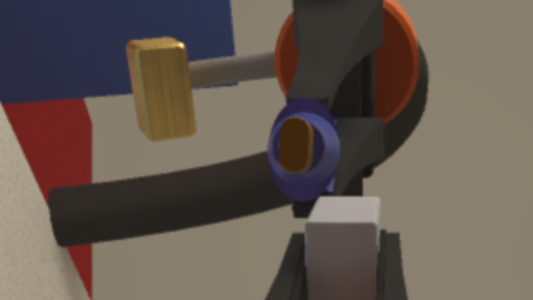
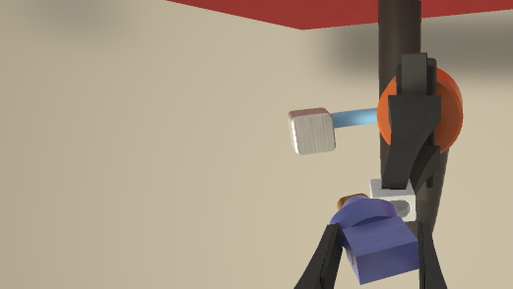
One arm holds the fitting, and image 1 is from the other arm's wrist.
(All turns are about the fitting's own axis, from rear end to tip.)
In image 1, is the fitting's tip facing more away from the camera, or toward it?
toward
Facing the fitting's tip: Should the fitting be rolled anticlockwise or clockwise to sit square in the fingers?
anticlockwise
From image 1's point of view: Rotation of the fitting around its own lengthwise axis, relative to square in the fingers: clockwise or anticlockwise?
clockwise
